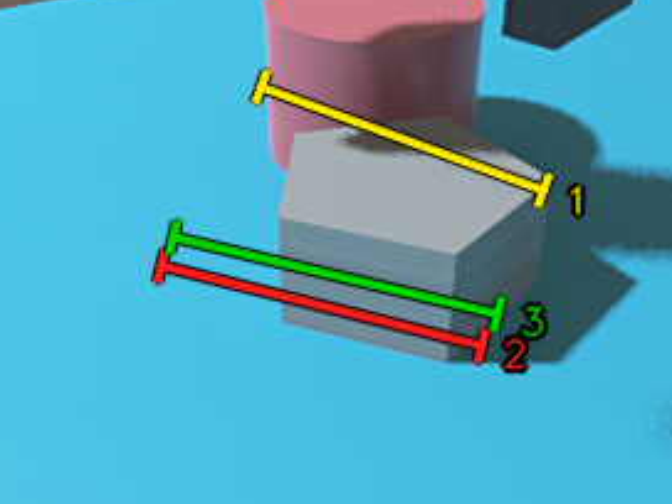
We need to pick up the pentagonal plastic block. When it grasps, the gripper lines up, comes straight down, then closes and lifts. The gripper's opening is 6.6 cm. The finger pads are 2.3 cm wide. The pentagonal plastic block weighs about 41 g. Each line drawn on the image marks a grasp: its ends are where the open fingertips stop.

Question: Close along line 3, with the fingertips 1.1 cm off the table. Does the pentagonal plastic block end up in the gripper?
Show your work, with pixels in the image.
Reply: Open fingertips: (173, 237) and (497, 314)
Way in: clear.
The fingers overlap it by 1.3 cm from their tips.
Width at the pads: 4.1 cm
Once gripped, the pads press on it about 20° from head-on.
Weight: about 41 g
Center of mass: (401, 228), 1.7 cm horizontally from the middle of where it's gripped
The pads can hold that.
Answer: Yes.
